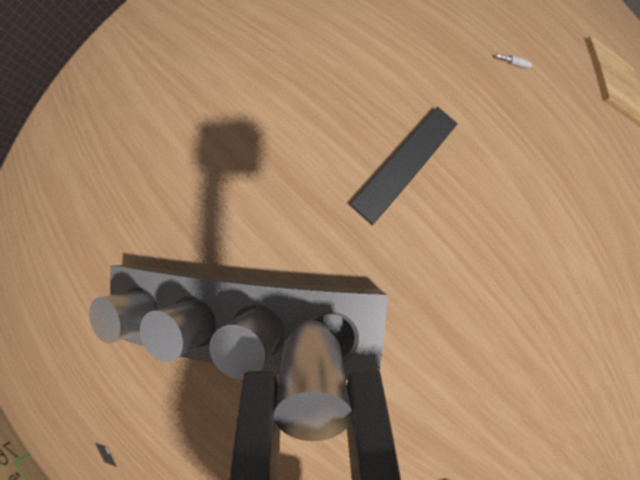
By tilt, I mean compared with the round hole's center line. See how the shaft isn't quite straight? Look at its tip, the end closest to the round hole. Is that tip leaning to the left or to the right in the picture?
Left
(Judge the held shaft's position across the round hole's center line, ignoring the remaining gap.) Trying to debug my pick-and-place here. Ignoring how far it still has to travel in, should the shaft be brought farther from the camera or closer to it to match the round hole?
Farther
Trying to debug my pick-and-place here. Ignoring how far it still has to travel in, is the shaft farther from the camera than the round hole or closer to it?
Closer
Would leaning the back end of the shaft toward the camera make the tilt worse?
No
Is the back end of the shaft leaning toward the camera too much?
No
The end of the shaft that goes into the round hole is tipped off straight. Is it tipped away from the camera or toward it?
toward
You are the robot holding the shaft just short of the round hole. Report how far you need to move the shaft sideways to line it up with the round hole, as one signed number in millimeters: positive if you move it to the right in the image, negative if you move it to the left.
+8.9 mm
